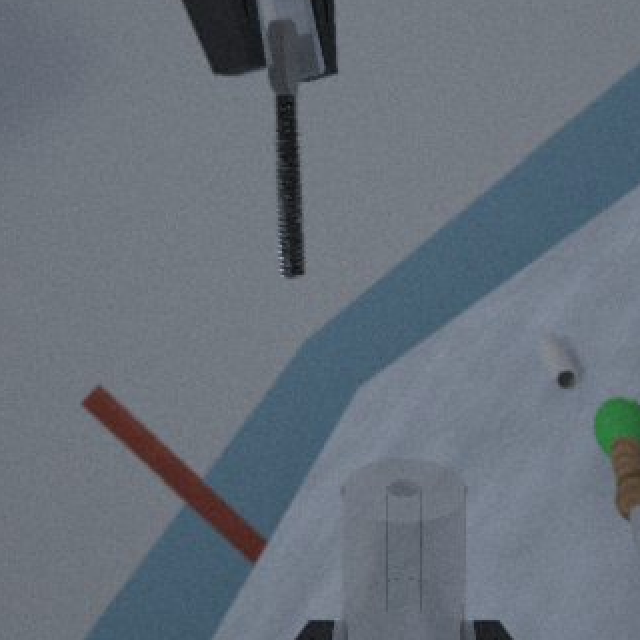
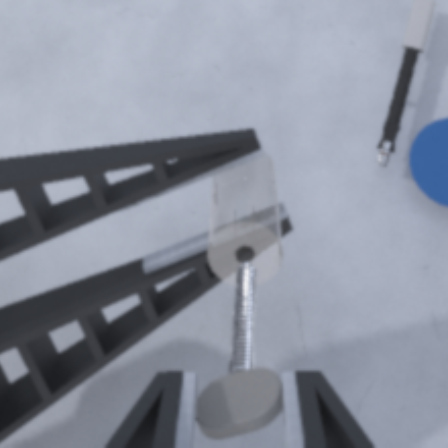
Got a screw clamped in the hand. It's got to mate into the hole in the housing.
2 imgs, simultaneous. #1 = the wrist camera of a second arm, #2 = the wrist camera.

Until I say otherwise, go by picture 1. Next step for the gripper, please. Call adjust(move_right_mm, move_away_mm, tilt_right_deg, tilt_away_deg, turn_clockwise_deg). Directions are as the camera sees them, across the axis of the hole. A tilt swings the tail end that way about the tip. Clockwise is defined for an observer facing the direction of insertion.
adjust(15.8, -7.2, 1, 2, 0)
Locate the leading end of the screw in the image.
(292, 275)
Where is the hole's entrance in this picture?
(404, 488)
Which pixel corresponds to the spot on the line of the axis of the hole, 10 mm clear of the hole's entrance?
(404, 421)
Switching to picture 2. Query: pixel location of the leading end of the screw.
(246, 271)
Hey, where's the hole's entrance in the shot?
(245, 254)
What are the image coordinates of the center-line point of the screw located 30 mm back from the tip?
(239, 393)
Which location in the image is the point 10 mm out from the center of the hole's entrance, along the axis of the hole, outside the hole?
(245, 282)
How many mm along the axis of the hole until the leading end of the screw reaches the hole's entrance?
29.6 mm
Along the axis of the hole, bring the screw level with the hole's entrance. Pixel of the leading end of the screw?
(245, 189)
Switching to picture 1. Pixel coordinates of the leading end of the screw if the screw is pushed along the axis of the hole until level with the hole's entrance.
(296, 468)
